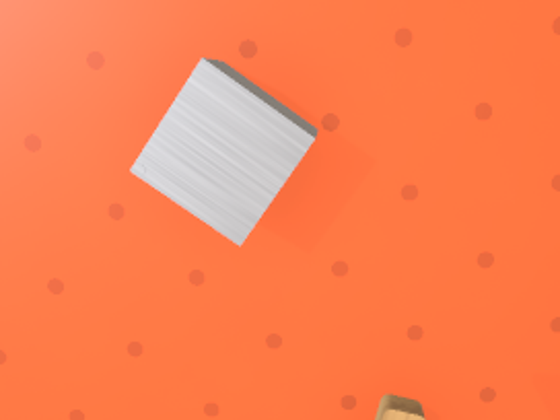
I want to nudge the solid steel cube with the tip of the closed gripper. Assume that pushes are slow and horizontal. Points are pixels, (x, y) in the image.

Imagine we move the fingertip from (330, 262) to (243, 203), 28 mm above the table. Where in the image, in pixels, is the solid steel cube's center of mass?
(231, 148)

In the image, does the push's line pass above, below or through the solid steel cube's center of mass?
Below it

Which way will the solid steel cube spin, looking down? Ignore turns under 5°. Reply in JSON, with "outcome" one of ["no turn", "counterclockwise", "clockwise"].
{"outcome": "clockwise"}
